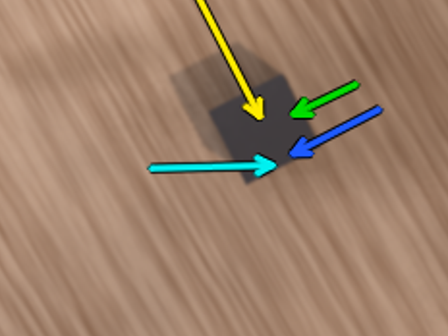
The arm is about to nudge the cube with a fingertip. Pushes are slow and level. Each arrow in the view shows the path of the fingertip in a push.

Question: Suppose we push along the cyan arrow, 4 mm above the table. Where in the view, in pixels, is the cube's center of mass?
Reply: (266, 128)

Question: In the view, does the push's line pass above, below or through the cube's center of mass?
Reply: Below it

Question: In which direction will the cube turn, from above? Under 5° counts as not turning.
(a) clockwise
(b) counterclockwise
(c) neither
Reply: b
